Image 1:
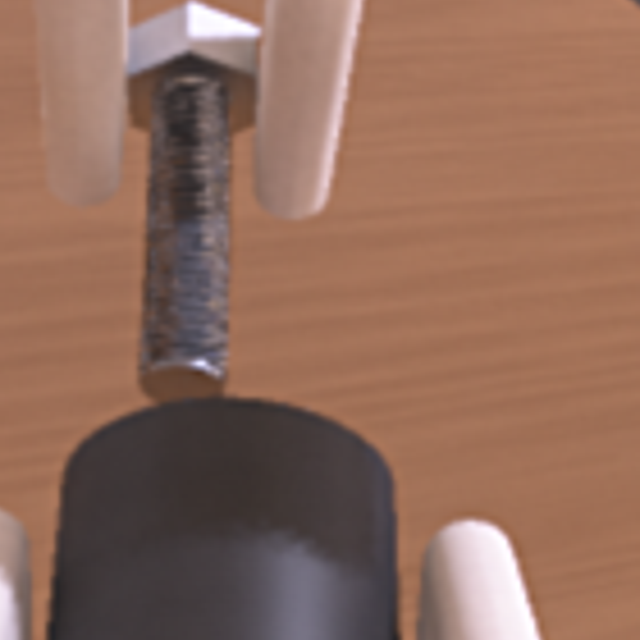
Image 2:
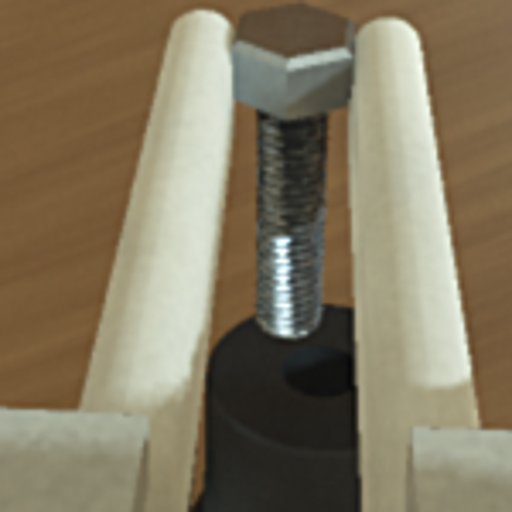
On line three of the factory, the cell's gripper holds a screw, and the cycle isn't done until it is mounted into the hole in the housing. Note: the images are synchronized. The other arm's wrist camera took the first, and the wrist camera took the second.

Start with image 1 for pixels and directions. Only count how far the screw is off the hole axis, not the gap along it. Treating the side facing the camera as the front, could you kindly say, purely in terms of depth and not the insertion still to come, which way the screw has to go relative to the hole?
Toward the back

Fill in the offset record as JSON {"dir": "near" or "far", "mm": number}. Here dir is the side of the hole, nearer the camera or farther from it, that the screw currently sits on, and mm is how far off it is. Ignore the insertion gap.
{"dir": "near", "mm": 1.5}

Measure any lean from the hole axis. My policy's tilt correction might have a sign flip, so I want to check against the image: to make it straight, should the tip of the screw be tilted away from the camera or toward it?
The tip should be tilted toward the camera.

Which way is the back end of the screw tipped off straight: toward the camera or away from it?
The back end is tipped toward the camera.

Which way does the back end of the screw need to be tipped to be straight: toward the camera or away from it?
The back end needs to be tipped away from the camera.

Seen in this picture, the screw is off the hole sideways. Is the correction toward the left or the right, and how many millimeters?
Toward the right, 3.2 mm
